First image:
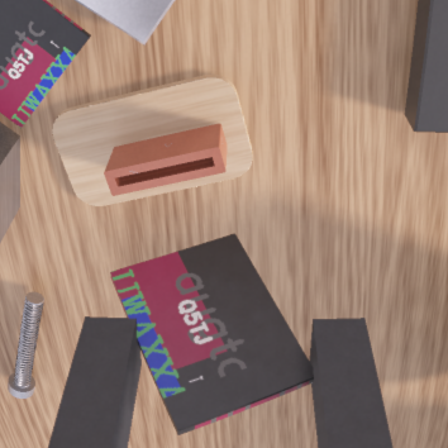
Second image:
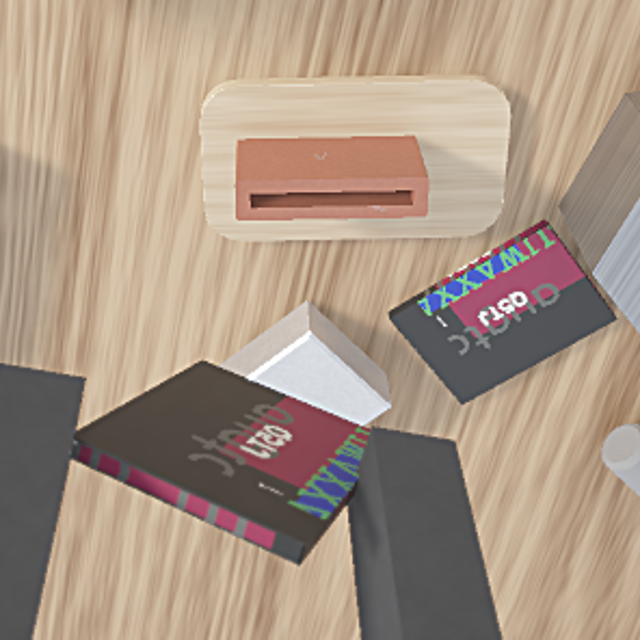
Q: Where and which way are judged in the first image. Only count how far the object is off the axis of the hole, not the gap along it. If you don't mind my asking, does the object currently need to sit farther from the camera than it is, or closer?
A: farther
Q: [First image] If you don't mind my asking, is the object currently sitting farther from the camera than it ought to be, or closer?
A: closer
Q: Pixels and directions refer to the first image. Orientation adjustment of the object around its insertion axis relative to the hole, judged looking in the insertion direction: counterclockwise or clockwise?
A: counterclockwise
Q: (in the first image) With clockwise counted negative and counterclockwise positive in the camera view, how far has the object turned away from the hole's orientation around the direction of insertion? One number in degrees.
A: -14°
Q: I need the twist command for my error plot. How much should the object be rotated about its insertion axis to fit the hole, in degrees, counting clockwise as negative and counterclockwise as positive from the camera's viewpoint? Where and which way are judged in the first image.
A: 14°
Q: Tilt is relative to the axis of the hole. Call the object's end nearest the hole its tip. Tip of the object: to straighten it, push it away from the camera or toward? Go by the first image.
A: Away
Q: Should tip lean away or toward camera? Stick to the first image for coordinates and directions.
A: away
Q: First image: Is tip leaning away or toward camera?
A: toward
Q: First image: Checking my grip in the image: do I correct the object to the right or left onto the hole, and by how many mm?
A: Left, 5.1 mm
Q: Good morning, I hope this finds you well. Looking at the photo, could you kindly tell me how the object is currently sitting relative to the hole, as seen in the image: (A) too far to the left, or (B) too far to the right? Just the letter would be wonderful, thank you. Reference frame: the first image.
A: B
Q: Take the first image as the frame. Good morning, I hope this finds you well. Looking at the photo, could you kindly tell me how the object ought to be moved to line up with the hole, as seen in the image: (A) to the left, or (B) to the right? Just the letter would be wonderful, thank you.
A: A
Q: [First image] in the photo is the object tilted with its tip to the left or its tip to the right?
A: left
